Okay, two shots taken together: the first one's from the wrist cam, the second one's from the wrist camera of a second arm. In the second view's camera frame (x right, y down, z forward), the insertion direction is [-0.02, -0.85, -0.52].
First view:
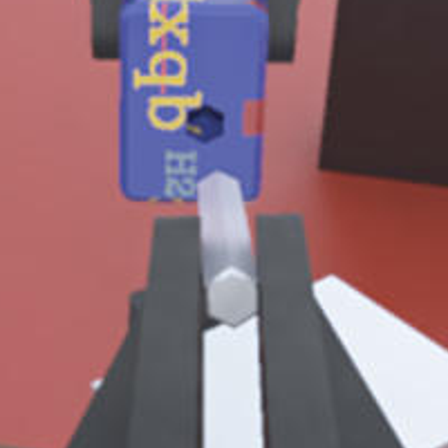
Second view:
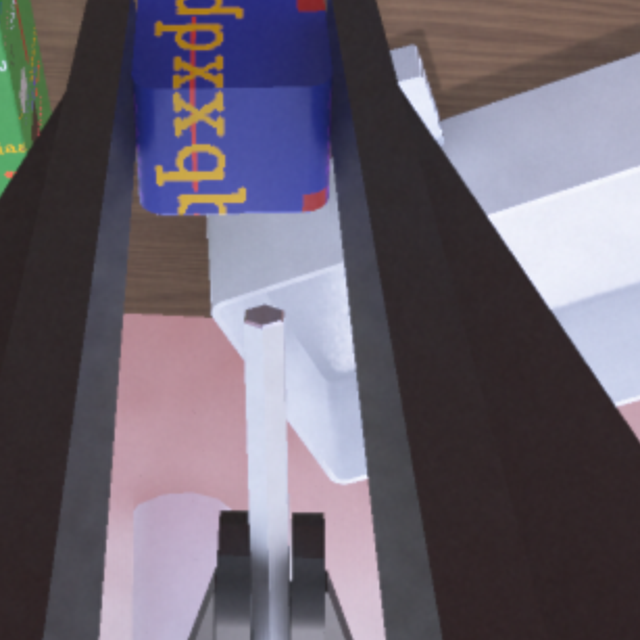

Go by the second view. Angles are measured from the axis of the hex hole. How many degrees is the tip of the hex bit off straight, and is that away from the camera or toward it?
14°, away from the camera
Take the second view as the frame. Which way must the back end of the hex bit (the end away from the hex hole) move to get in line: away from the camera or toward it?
Away from the camera
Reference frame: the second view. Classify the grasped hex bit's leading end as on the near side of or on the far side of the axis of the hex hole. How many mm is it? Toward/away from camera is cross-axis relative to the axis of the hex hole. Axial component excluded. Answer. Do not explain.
near side, 2.2 mm
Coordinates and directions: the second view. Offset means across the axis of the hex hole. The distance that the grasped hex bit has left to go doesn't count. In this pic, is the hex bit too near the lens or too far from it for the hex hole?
Too near
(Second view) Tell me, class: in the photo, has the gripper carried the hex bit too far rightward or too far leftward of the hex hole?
It has carried it too far rightward.
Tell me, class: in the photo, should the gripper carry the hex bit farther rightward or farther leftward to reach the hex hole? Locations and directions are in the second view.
It should carry it farther leftward.
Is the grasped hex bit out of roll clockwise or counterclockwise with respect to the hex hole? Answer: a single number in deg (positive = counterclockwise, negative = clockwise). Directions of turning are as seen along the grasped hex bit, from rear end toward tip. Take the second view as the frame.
5
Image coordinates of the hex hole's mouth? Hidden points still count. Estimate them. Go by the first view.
(205, 123)
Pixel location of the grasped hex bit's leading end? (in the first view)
(218, 193)
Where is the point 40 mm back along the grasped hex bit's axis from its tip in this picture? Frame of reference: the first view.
(230, 280)
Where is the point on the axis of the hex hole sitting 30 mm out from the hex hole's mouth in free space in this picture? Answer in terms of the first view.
(204, 226)
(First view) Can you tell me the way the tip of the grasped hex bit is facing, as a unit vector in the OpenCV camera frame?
[0.00, -0.19, 0.98]
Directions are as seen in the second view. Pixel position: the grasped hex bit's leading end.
(264, 314)
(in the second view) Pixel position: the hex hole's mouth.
(249, 121)
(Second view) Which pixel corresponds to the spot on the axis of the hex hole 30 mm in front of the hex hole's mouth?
(251, 325)
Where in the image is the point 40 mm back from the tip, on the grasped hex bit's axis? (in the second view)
(271, 602)
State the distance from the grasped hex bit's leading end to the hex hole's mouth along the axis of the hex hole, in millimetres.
26.0 mm
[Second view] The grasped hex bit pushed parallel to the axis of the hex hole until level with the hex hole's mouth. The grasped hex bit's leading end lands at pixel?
(263, 134)
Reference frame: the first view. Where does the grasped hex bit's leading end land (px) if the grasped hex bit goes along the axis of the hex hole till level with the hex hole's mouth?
(216, 108)
